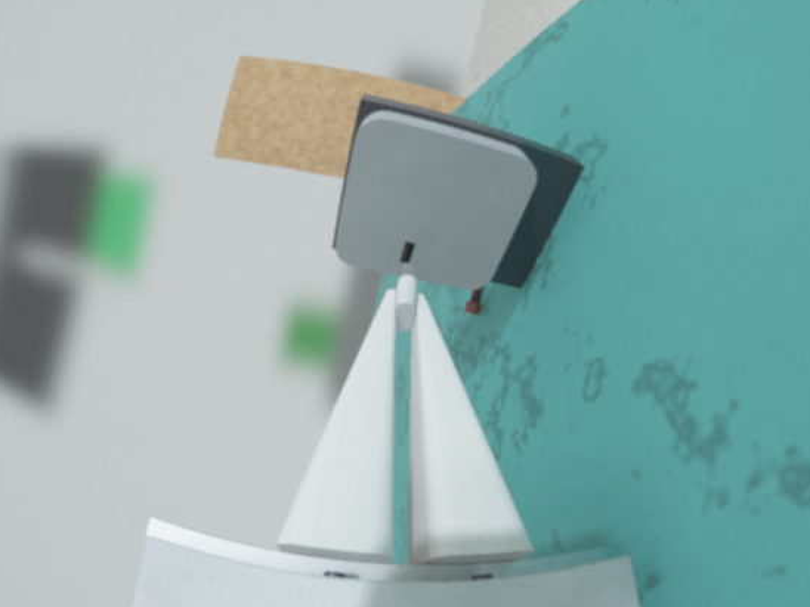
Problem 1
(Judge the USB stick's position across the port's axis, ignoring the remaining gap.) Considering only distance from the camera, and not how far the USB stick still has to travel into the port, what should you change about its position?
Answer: Move it closer to the camera

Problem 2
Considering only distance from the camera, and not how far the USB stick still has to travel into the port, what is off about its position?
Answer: It is too far from the camera
